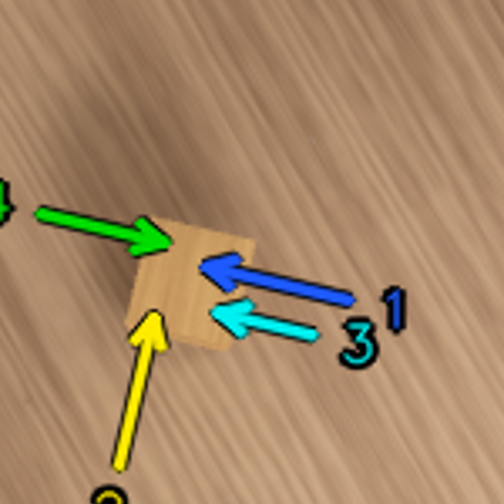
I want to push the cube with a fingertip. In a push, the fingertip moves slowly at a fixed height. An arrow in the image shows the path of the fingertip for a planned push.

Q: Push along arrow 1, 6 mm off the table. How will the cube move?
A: It slides, and turns counterclockwise by about 35° (seen from above).
